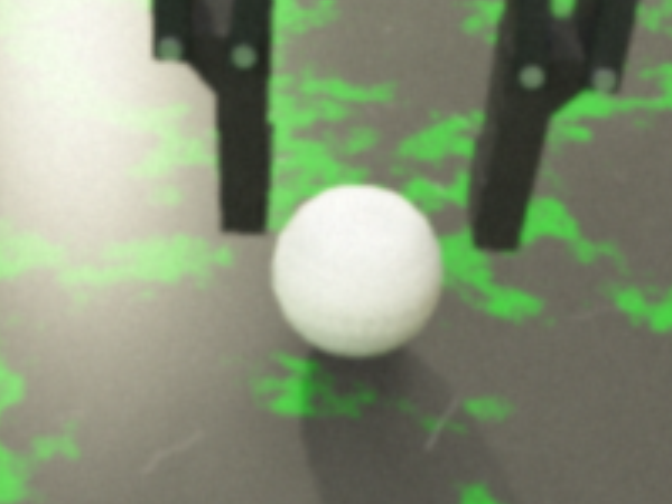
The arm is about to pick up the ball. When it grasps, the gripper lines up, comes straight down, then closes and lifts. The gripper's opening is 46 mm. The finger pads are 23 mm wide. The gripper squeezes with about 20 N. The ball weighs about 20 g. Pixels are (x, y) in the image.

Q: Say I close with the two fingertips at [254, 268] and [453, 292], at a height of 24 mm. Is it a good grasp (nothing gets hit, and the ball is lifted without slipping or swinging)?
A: Yes
